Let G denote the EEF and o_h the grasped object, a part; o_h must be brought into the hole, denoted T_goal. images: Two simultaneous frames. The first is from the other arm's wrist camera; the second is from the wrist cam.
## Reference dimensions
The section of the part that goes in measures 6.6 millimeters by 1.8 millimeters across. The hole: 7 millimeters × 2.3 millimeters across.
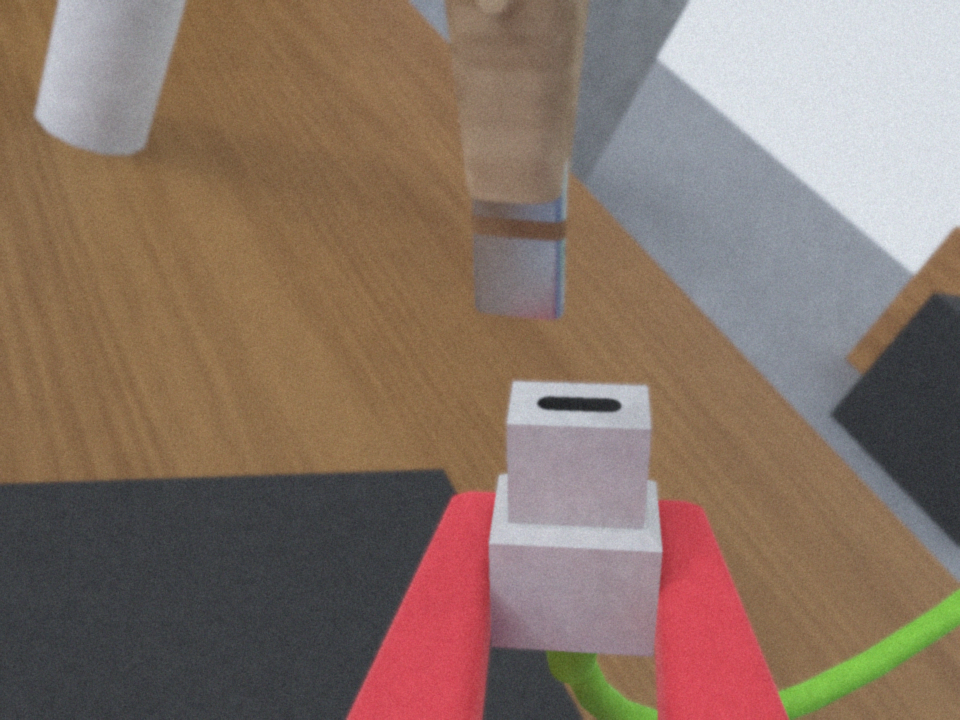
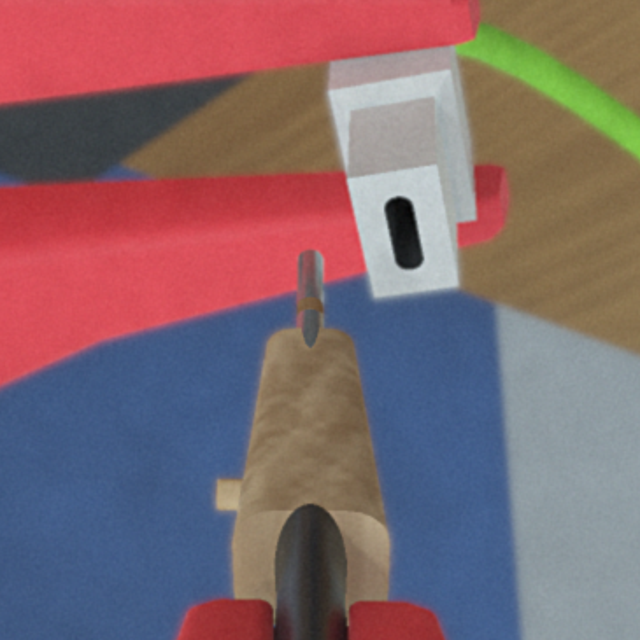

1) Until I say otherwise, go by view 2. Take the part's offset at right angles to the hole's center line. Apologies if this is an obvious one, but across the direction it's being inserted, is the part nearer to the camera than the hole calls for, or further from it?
nearer
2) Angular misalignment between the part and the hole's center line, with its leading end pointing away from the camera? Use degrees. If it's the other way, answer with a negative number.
1
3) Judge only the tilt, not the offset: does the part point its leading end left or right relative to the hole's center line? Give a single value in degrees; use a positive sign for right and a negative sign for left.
-2
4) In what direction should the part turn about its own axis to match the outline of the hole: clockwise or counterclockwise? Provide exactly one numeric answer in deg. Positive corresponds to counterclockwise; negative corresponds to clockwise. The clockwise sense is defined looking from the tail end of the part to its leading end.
11
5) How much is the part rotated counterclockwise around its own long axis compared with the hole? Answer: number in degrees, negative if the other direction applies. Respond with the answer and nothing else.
-11
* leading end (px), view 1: (518, 311)
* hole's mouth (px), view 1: (579, 404)
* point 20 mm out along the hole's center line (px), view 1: (586, 167)
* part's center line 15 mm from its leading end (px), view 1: (518, 99)
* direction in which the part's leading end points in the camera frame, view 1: [0.02, 0.89, 0.45]
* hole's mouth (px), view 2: (404, 233)
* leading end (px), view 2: (310, 285)
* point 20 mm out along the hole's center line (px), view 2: (405, 402)
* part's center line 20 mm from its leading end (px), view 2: (310, 475)
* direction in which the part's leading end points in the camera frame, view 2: [0.09, -0.63, 0.77]
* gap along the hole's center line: 11.3 mm
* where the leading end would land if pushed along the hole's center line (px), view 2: (315, 197)
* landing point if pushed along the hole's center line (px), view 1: (519, 442)
